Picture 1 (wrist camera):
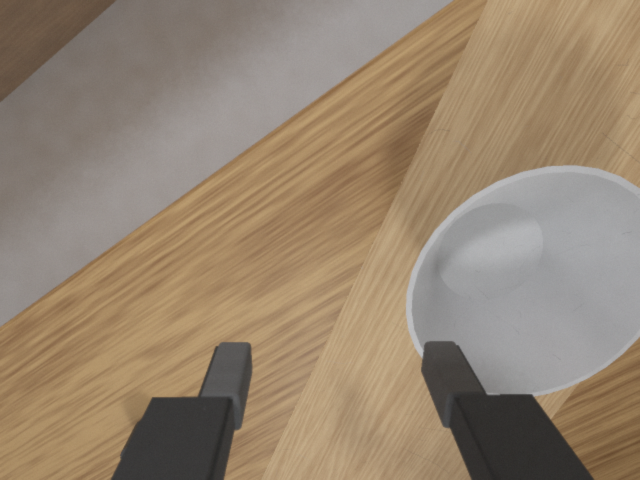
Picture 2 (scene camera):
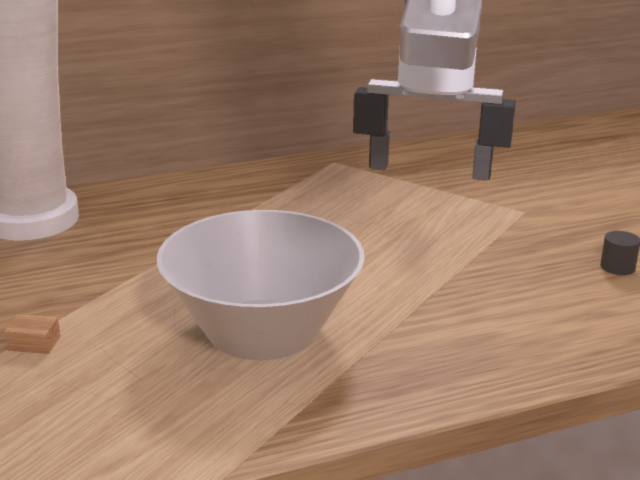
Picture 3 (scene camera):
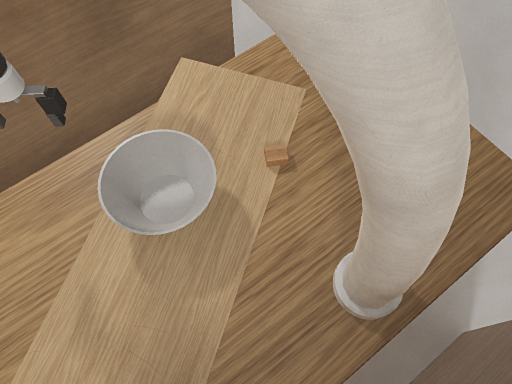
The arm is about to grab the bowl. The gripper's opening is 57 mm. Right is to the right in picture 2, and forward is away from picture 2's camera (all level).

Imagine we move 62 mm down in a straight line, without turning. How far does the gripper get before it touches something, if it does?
All the way
